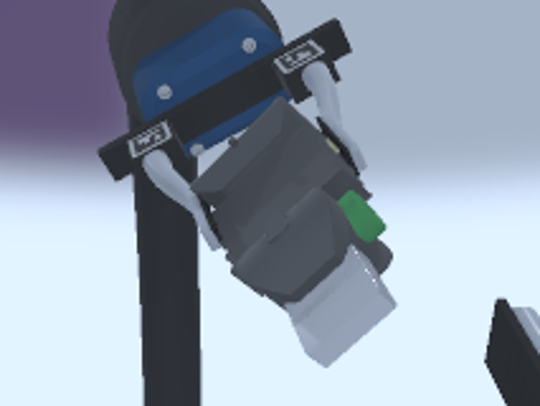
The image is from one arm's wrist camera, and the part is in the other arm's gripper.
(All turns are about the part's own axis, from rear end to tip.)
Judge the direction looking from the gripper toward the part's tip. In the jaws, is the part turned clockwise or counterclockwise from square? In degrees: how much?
Clockwise, 19 degrees
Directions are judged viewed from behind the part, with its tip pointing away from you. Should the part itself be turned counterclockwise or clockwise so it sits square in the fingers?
Counterclockwise
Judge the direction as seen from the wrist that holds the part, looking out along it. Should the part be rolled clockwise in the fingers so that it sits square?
No
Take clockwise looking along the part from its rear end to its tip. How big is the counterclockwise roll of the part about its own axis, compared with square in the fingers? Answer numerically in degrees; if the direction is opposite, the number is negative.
-19
